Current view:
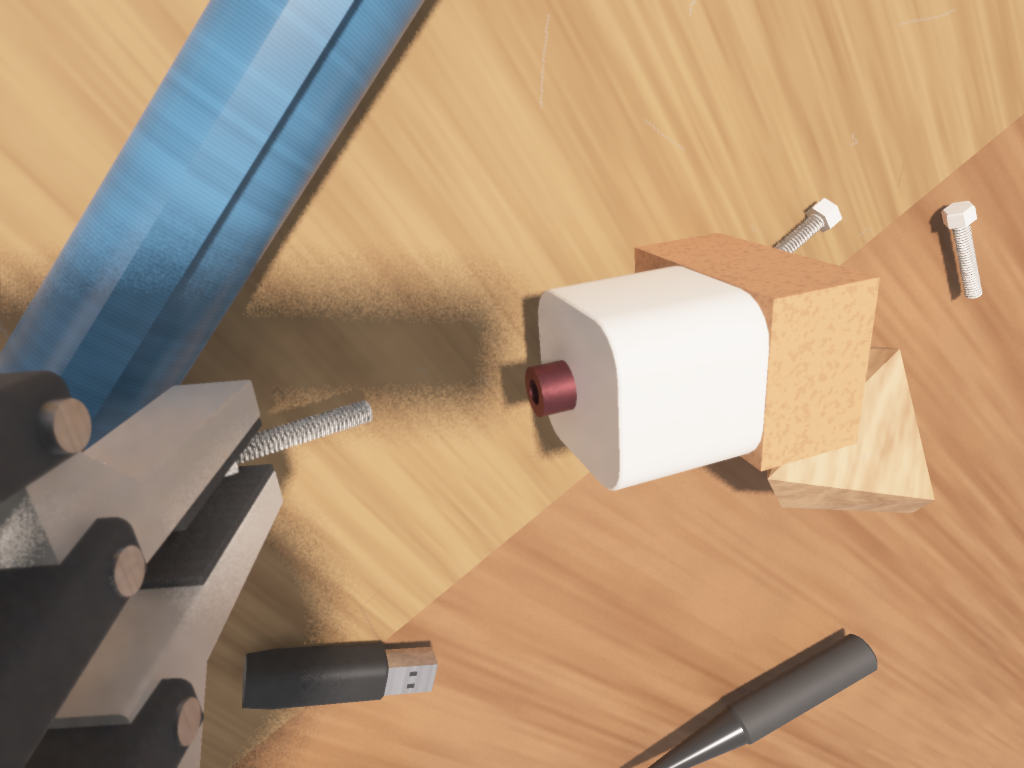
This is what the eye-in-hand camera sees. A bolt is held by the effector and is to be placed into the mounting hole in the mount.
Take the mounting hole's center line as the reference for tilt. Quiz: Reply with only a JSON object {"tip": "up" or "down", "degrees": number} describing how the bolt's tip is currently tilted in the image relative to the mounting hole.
{"tip": "up", "degrees": 5}
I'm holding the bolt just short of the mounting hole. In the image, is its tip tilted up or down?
Up
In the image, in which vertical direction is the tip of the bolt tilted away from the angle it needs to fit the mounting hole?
Up
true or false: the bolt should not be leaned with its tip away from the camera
true
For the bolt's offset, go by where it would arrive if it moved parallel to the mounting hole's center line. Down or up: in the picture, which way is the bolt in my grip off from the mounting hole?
up
